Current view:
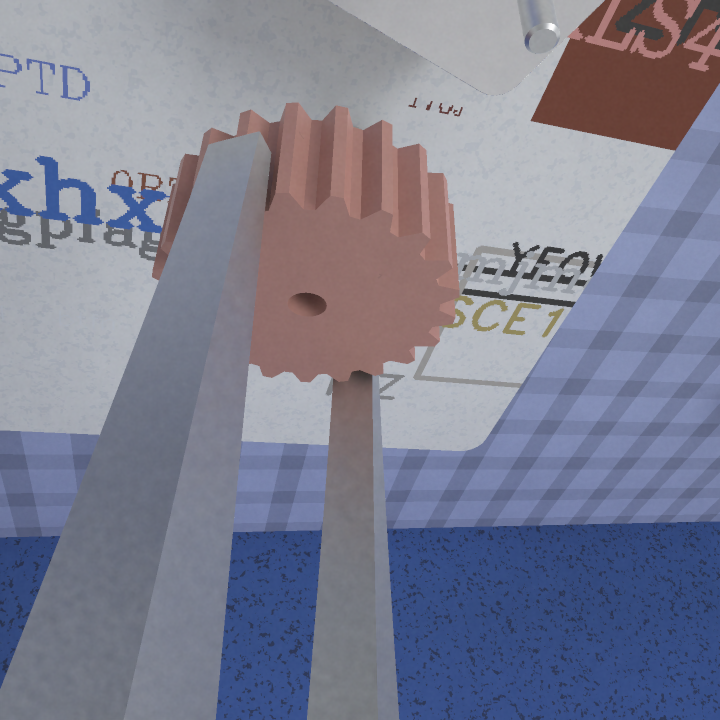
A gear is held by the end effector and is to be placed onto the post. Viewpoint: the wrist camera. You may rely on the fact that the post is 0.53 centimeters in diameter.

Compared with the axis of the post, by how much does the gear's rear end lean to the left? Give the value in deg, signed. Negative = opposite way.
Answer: 1
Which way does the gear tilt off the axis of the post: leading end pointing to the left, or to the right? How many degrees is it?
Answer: right, 1°
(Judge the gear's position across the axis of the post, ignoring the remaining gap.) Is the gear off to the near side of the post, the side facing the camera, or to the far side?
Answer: far
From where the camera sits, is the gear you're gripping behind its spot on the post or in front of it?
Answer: Behind
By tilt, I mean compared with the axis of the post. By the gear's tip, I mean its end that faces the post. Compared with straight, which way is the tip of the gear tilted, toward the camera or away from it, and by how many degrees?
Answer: Away from the camera, 3°
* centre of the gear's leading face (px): (313, 220)
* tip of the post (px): (542, 41)
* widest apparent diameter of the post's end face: 30 px
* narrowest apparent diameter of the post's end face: 23 px
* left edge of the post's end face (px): (528, 42)
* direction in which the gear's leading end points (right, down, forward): [0.02, -0.84, 0.54]
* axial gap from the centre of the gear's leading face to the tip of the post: 19.6 mm
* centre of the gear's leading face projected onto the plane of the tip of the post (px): (317, 132)
